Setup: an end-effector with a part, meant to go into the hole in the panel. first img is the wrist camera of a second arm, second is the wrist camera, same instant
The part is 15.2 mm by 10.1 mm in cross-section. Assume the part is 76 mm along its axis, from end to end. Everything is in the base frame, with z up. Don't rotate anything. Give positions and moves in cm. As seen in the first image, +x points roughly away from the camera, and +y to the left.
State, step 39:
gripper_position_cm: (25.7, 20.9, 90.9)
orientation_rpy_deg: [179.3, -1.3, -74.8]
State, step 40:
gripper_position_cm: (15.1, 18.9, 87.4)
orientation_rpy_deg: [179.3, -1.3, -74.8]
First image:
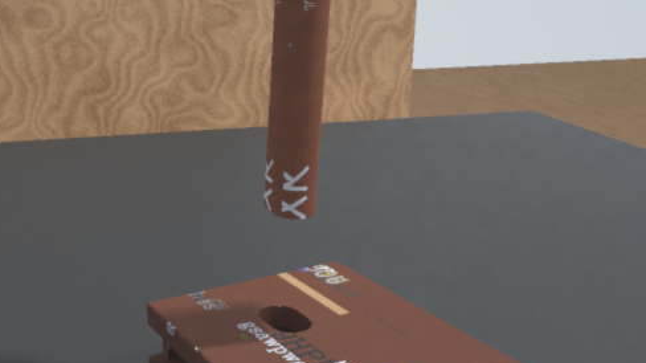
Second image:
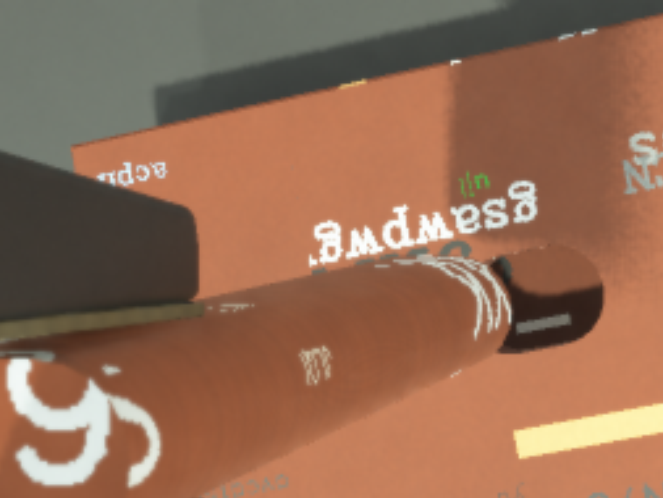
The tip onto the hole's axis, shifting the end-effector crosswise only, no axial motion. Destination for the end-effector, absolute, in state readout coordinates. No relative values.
(15.4, 18.9, 87.4)

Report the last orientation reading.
[179.3, -1.3, -74.8]

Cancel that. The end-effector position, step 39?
(25.7, 20.9, 90.9)
